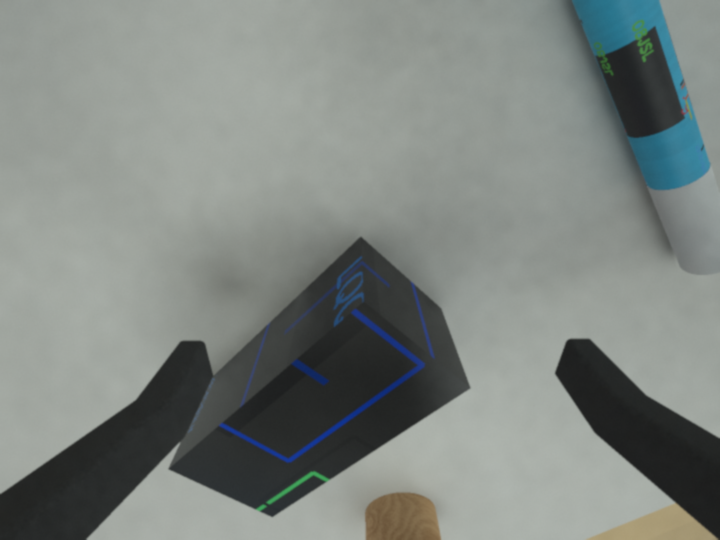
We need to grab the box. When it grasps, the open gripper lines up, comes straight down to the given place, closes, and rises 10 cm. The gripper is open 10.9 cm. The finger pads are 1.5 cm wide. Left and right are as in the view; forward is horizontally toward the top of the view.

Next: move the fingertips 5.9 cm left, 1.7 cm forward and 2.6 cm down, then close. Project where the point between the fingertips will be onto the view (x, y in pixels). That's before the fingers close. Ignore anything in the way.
[211, 271]

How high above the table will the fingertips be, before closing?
1.3 cm

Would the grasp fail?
Yes.

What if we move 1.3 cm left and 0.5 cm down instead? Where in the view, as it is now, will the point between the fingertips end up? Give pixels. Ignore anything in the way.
[345, 349]

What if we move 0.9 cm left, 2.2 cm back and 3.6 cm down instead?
[357, 339]
